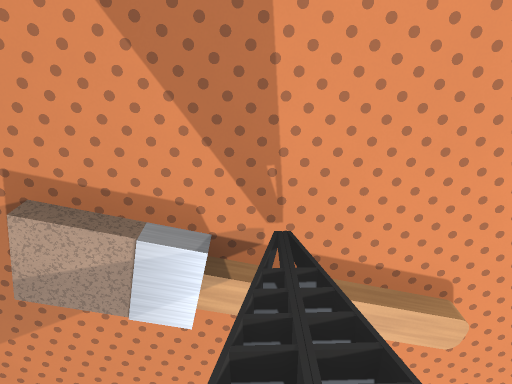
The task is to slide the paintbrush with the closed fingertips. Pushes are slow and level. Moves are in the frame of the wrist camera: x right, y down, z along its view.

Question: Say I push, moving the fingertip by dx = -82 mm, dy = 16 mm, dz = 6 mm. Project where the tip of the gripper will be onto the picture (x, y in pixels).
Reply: [76, 276]

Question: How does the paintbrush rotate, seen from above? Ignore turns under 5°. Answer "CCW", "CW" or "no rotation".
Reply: CCW

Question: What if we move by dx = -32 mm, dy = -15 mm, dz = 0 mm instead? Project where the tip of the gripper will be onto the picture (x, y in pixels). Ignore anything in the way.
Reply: [198, 201]
